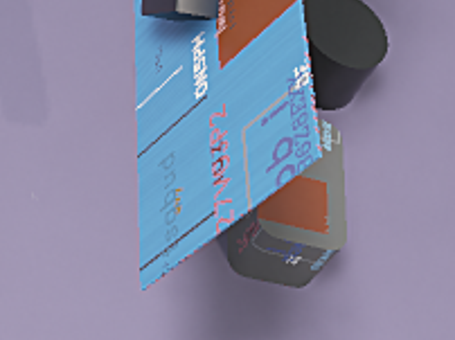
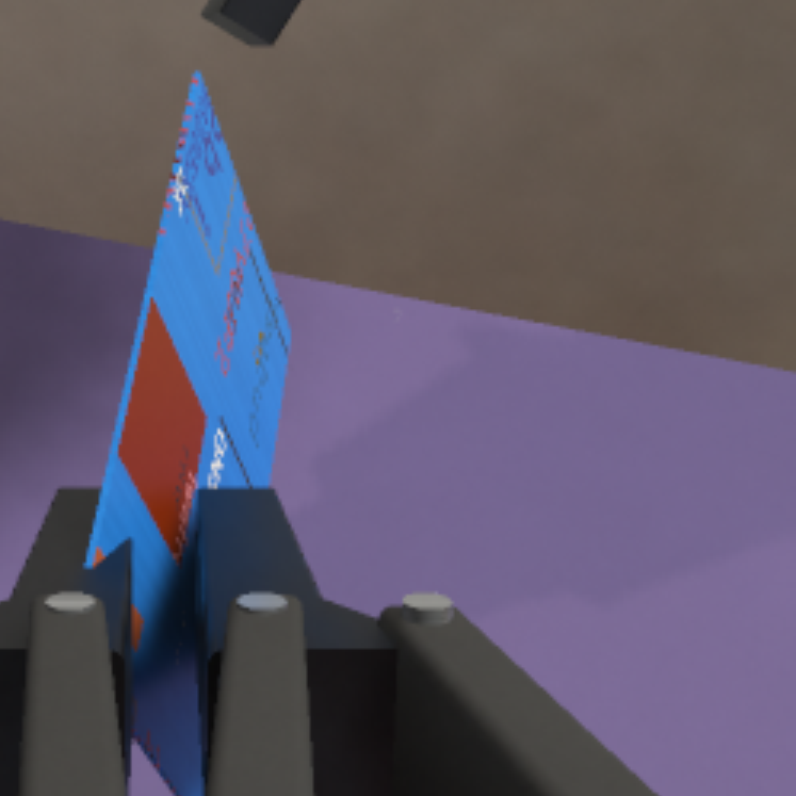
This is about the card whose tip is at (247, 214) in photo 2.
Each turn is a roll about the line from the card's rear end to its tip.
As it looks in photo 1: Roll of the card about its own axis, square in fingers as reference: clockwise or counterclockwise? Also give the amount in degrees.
Clockwise, 17 degrees
